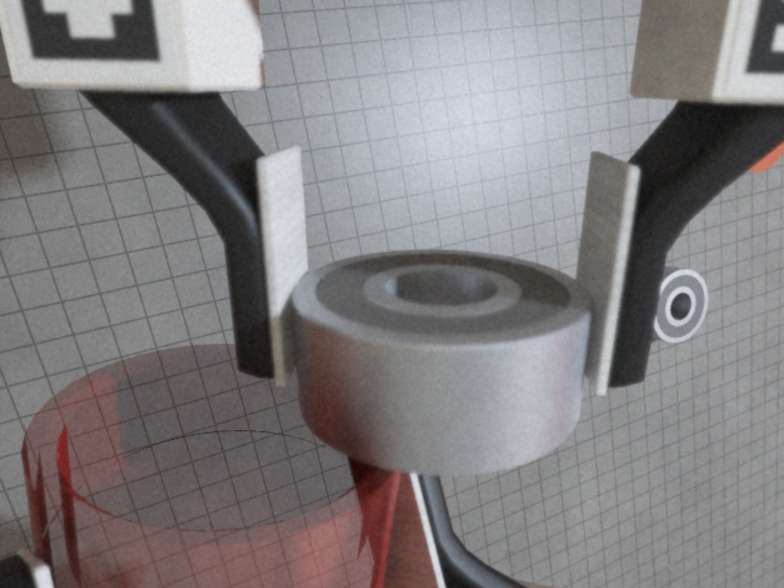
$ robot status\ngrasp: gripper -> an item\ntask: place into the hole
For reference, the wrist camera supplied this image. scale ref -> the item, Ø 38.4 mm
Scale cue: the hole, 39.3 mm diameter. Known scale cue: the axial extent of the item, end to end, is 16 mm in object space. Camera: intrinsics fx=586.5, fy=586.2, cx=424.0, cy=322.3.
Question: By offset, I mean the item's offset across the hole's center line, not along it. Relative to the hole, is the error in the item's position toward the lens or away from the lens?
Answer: Away from the lens
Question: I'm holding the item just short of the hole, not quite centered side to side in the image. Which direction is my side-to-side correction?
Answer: Leftward.
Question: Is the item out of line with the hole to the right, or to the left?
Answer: right
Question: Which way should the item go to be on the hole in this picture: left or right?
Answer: left
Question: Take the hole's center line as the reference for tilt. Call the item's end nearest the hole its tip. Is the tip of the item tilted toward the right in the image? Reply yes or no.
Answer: yes
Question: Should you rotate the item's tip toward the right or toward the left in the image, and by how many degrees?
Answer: Toward the left, 7°
